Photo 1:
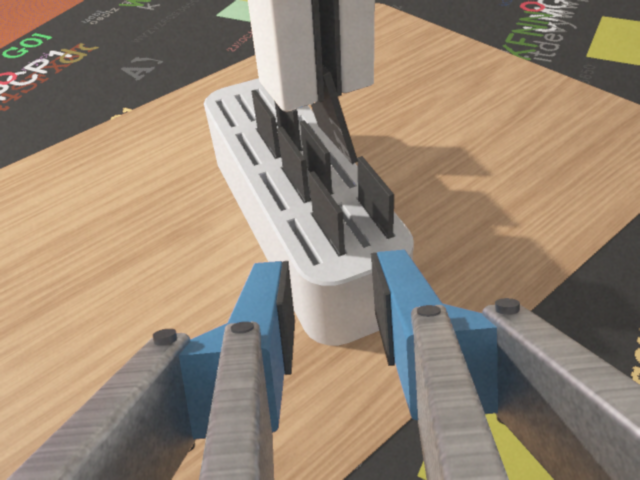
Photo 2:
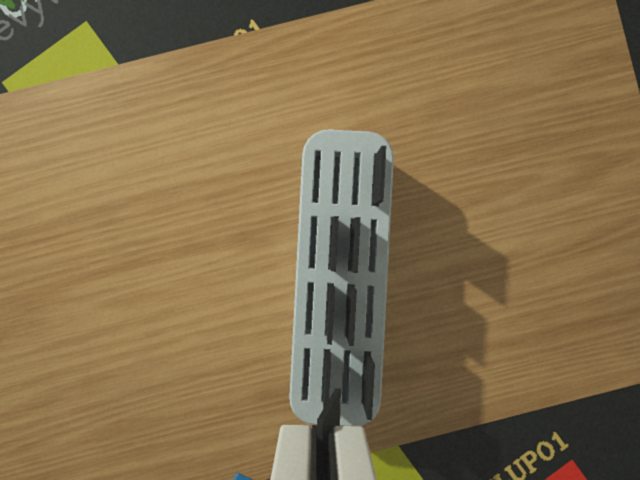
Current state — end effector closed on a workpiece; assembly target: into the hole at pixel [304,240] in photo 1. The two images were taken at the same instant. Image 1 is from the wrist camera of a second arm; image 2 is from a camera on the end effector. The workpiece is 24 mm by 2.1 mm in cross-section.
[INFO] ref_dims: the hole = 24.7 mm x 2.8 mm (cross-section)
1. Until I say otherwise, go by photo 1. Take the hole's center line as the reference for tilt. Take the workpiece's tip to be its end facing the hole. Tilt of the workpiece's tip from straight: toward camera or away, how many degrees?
Away, 4°

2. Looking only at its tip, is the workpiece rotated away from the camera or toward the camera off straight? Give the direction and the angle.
Away from the camera, 4°

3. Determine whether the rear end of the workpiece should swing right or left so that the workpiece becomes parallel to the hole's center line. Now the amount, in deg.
12 deg right

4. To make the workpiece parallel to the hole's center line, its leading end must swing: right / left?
Left
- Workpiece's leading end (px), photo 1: (337, 143)
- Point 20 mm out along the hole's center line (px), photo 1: (299, 198)
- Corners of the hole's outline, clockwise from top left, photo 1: (287, 221), (294, 218), (321, 262), (314, 265)
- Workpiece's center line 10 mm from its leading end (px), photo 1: (329, 118)
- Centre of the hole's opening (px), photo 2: (306, 374)
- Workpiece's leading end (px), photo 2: (337, 420)
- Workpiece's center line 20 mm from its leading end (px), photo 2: (326, 442)
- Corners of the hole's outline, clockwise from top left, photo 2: (304, 348), (310, 348), (307, 401), (301, 400)
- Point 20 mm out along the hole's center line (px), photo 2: (305, 389)
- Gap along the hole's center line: 40 mm
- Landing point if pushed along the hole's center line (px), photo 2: (333, 385)
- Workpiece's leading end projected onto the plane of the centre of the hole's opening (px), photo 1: (342, 236)

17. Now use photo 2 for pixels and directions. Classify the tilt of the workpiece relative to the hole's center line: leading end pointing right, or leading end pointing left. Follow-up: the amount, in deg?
13 deg right

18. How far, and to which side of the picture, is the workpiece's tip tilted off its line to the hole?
13° to the right

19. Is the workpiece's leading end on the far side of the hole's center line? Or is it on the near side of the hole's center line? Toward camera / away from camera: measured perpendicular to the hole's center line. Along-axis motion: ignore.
Far side

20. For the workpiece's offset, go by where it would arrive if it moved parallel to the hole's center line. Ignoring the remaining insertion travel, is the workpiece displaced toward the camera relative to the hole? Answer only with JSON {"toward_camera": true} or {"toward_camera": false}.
{"toward_camera": false}
